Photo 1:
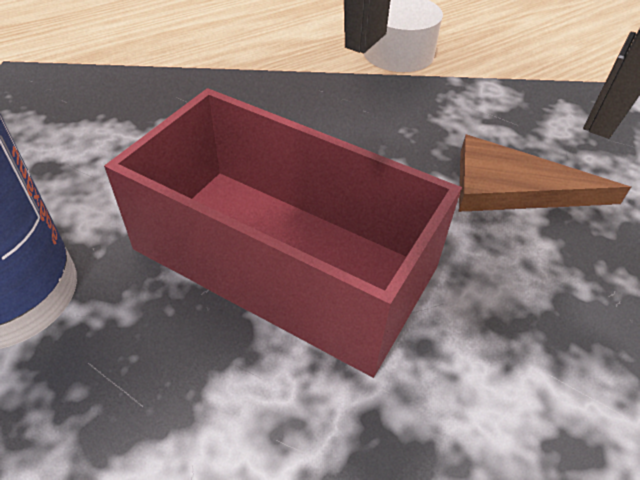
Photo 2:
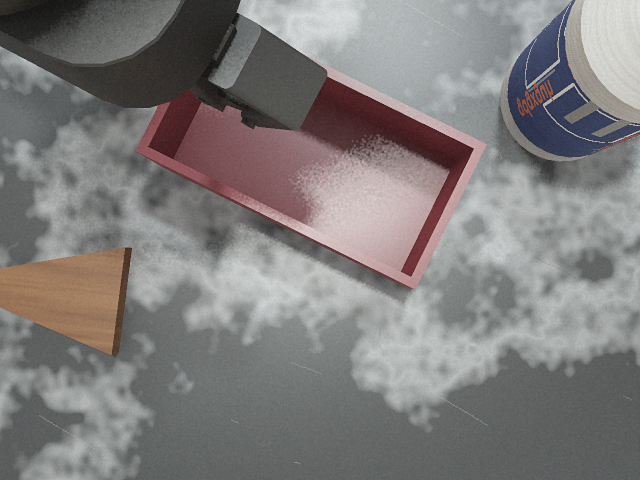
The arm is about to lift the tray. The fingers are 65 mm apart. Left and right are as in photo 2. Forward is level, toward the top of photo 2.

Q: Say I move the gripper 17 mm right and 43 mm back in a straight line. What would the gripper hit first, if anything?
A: Nothing
